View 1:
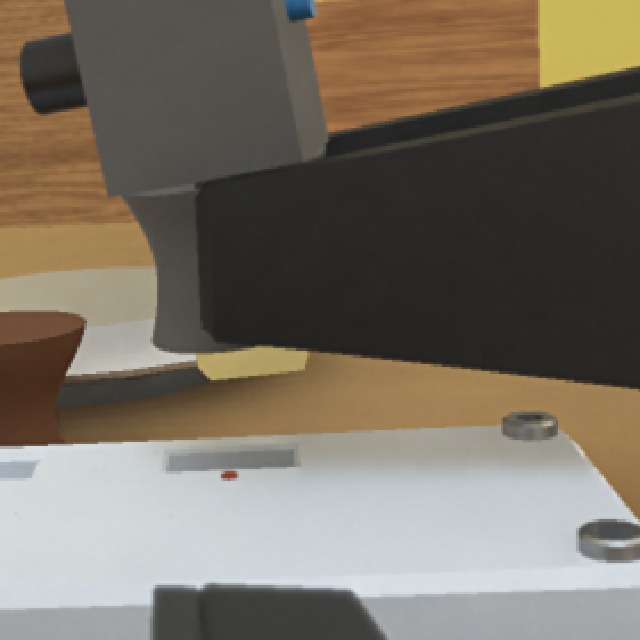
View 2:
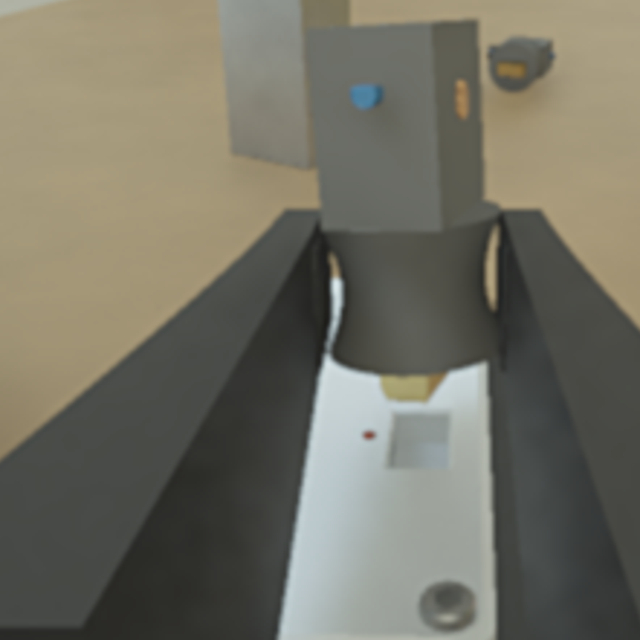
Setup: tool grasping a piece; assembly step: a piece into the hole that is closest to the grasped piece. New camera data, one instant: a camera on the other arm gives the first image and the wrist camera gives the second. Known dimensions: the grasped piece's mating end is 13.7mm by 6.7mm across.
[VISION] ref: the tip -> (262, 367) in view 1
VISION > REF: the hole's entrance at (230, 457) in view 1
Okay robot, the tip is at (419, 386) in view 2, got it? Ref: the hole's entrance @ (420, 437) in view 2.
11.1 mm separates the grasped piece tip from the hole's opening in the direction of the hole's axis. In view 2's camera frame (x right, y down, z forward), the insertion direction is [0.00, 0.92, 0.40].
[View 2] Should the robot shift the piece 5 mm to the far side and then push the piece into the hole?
No. Tilt the piece's top 3° right and 8° to the near side, pivoting on its tip. Turn it 14° counterclockwise, as seen from its top. Then make that move, and slide it straight in.
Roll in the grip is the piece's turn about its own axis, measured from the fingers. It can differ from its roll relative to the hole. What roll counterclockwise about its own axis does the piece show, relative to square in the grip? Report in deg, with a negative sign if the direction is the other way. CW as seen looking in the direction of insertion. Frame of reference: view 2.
-16
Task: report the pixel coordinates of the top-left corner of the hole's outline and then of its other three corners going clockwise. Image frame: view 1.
(168, 450), (293, 444), (295, 465), (164, 471)
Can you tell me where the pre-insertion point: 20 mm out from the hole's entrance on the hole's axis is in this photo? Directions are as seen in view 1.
(220, 297)
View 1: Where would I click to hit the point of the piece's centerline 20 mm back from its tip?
(229, 208)
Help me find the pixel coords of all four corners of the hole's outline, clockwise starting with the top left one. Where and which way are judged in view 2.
(395, 409), (450, 410), (448, 467), (387, 466)
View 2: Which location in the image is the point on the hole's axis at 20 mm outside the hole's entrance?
(419, 315)
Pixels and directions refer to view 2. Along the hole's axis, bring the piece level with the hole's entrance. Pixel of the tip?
(420, 453)
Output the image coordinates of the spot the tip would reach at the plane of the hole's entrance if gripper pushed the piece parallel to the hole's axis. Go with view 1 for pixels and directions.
(267, 455)
